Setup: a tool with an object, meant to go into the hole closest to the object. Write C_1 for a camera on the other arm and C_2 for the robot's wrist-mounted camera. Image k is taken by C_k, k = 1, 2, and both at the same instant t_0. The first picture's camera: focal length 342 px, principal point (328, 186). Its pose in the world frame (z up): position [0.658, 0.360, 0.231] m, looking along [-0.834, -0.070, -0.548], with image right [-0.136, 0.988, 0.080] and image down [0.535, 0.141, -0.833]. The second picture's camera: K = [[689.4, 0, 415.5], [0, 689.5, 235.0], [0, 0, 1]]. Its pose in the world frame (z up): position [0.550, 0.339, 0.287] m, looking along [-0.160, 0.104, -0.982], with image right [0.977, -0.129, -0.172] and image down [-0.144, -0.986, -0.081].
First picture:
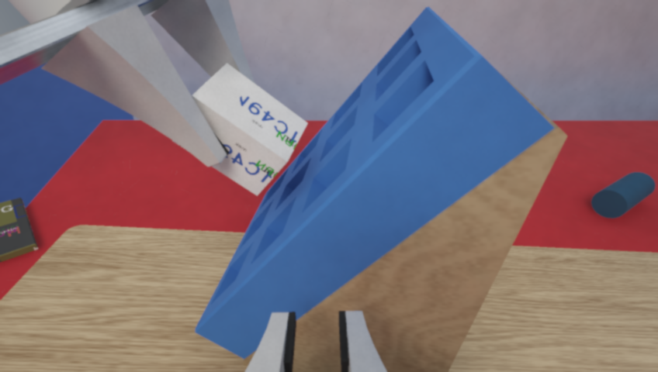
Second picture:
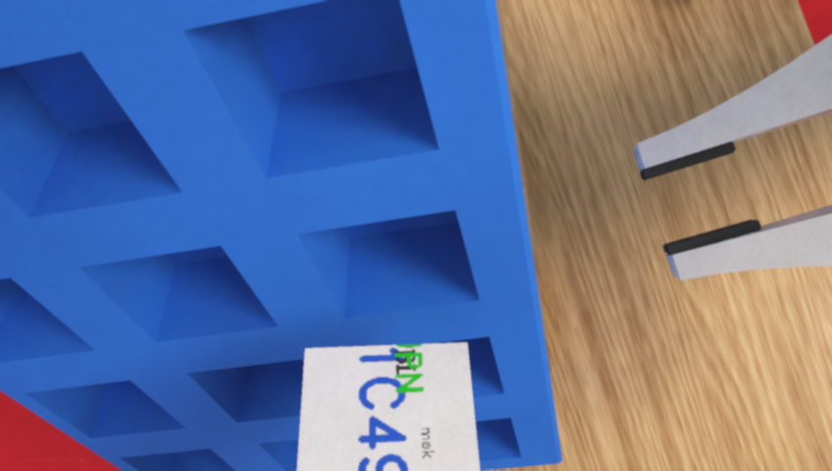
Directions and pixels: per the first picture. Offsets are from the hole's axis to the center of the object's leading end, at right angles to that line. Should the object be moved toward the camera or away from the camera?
toward the camera
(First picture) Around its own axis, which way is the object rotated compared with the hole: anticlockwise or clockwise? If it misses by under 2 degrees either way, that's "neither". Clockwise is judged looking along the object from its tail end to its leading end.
Clockwise
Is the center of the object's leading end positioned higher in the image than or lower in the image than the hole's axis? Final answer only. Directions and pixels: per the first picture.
Lower
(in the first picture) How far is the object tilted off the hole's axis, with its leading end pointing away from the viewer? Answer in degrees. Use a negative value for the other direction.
0.8
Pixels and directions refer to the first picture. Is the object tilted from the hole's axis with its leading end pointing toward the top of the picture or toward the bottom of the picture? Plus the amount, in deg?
Up, 1.6 degrees
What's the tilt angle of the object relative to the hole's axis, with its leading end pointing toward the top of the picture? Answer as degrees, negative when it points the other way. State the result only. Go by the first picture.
1.6
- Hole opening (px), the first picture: (327, 174)
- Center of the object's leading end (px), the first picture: (282, 159)
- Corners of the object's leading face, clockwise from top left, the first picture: (307, 123), (287, 161), (257, 195), (278, 157)
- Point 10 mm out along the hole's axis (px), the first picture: (310, 161)
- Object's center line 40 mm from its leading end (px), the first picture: (208, 107)
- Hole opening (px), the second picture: (394, 269)
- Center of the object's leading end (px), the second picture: (389, 382)
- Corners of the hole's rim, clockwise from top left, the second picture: (297, 234), (455, 210), (479, 300), (344, 317)
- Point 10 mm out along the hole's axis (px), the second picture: (394, 310)
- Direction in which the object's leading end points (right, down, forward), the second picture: [-0.04, -0.78, 0.62]
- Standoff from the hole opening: 20.1 mm
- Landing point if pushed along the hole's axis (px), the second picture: (390, 298)
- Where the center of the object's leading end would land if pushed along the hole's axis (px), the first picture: (315, 183)
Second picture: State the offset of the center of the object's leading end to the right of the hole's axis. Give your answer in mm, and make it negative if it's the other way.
-0.8
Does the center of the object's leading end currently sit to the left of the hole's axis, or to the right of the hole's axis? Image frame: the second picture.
Left
